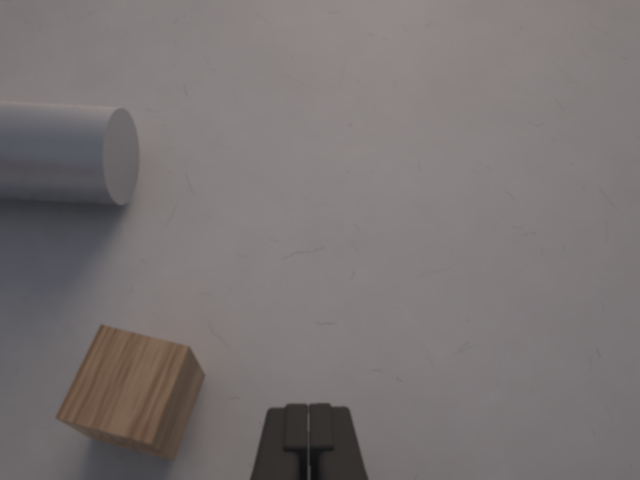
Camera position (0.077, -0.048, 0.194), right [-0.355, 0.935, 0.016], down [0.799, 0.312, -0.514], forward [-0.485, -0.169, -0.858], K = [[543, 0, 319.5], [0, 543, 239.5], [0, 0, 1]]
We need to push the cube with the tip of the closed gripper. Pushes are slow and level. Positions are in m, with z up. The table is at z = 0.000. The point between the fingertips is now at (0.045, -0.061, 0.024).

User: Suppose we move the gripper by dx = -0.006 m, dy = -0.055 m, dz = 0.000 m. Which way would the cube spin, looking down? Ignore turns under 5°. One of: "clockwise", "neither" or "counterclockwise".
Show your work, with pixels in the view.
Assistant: The push goes from (308, 432) to (156, 351).
In the view, it goes mostly left.
The center of mass is at (138, 394). Projected to the push's height, it's at (130, 386).
The push's line passes above the center of mass.
Pushing left, above the center of mass, turns it counterclockwise.
Answer: counterclockwise

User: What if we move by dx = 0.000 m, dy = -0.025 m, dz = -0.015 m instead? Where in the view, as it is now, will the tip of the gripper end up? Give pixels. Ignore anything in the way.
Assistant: (238, 413)

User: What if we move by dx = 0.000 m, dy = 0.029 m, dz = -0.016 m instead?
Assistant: (394, 477)
